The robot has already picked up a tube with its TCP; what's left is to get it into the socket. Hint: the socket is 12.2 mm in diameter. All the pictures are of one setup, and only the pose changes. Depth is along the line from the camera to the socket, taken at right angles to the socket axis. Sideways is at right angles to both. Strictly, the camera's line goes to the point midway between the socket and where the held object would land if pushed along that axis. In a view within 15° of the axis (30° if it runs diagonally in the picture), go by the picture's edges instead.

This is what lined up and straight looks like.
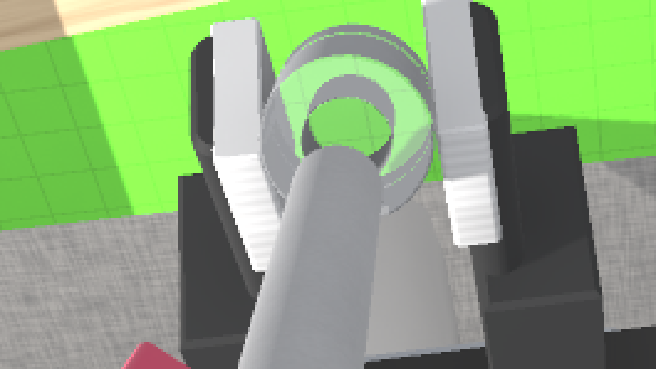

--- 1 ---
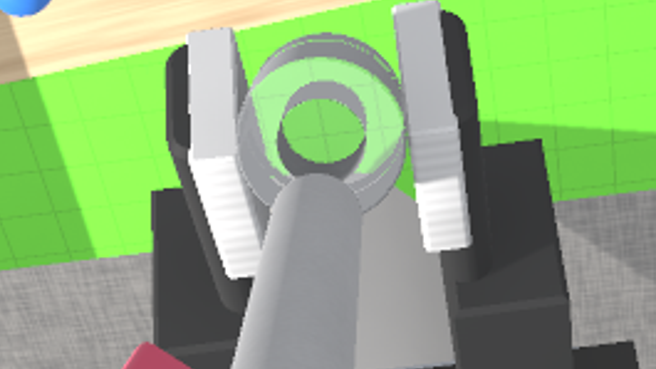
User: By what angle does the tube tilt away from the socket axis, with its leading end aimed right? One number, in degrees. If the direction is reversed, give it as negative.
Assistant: 0.0
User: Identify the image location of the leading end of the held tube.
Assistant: (317, 217)
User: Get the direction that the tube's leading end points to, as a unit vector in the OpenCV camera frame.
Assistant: [-0.04, -0.23, 0.97]

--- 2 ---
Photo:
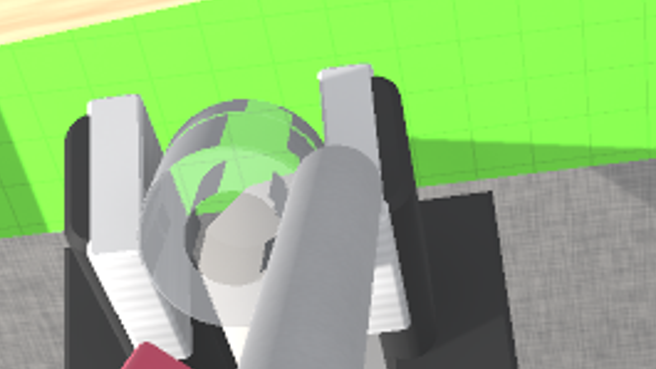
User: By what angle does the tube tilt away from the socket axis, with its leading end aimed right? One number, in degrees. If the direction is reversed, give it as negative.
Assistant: 2.0
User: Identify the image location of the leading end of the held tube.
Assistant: (337, 189)
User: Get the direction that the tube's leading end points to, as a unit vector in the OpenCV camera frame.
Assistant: [-0.01, -0.27, 0.96]

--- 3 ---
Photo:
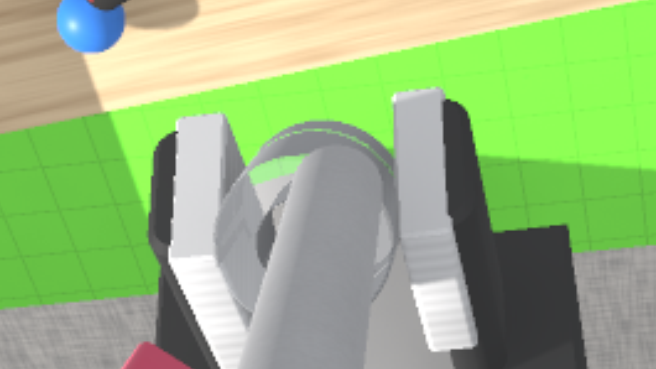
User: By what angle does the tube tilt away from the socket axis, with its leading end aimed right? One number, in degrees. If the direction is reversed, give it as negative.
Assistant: -3.9
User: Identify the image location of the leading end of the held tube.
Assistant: (337, 189)
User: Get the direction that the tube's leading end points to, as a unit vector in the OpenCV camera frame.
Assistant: [-0.01, -0.27, 0.96]

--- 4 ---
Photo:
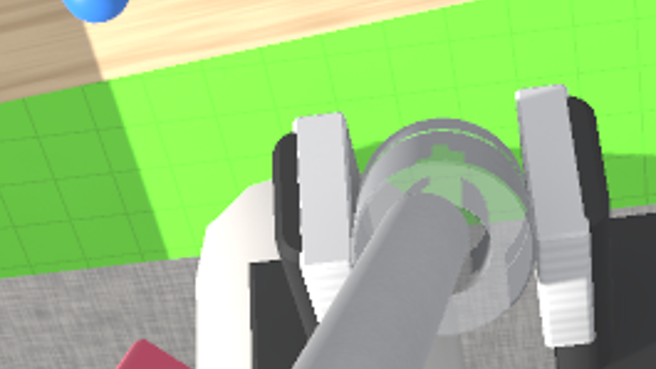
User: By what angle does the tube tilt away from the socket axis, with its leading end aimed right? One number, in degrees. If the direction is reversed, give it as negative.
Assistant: 6.3
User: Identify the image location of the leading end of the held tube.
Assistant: (424, 237)
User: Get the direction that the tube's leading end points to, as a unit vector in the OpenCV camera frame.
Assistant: [0.10, -0.21, 0.97]

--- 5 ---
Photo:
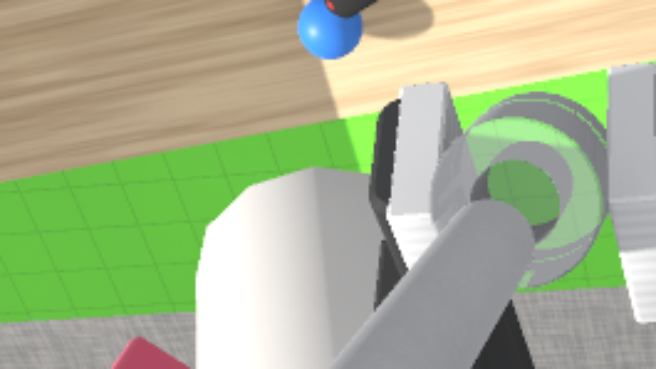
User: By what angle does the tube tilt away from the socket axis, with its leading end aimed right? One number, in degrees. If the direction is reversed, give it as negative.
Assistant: -0.1
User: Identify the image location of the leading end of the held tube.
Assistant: (489, 243)
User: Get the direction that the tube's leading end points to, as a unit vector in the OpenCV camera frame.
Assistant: [0.18, -0.20, 0.96]

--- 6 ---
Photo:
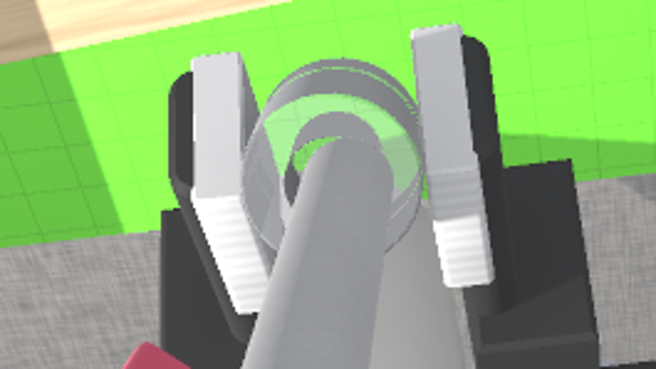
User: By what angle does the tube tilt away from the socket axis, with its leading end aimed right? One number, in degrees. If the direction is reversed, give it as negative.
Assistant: 0.7
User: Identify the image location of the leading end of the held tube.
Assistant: (348, 182)
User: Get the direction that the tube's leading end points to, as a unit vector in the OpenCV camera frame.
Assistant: [0.00, -0.28, 0.96]

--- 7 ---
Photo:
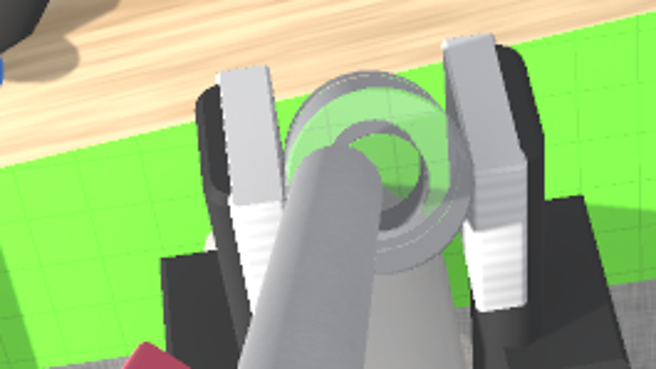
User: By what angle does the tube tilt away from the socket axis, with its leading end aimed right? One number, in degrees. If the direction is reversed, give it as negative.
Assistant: 5.3
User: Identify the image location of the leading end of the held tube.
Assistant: (337, 189)
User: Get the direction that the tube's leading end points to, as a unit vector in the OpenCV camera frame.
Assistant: [-0.01, -0.27, 0.96]
